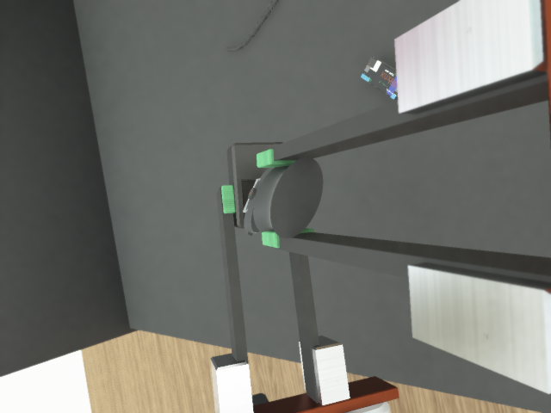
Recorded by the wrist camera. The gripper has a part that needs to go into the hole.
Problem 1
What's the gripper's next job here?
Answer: Roll the part 28° anticlockwise, as seen from its back end. Then push it straight in.

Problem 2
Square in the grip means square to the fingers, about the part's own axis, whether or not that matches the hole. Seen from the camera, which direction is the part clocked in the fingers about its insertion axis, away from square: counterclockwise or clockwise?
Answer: clockwise

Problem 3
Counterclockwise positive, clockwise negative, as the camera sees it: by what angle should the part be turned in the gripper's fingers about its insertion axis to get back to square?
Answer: 28°
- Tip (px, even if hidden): [258, 199]
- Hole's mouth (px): [256, 199]
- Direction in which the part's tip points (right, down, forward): [-0.33, 0.00, 0.94]
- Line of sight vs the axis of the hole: 14°
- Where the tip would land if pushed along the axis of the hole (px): [256, 199]
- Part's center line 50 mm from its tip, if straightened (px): [290, 197]
